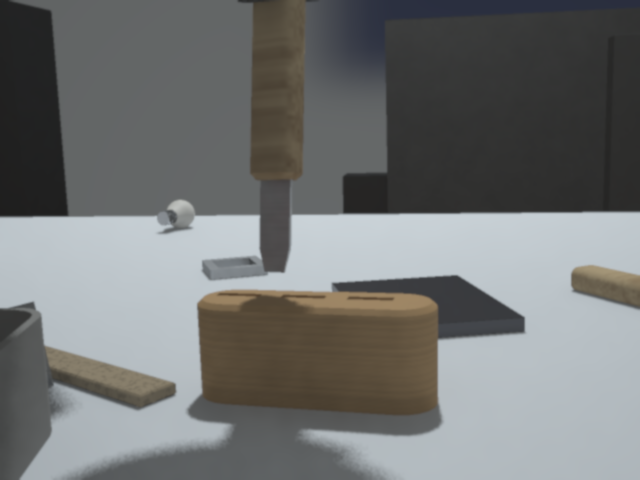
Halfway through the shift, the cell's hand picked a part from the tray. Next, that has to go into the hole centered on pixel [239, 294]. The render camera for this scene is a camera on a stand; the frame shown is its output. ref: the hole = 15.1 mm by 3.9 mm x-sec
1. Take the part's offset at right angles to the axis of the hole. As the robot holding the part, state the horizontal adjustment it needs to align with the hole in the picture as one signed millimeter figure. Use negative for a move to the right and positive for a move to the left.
+12 mm
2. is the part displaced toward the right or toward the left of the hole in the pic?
toward the right
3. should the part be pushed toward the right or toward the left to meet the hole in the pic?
toward the left
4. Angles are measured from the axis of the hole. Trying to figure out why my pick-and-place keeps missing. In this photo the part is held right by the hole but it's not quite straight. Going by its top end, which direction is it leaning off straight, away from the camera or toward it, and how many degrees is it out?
Away from the camera, 9°
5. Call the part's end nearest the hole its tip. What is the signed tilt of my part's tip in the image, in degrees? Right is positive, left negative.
-3°
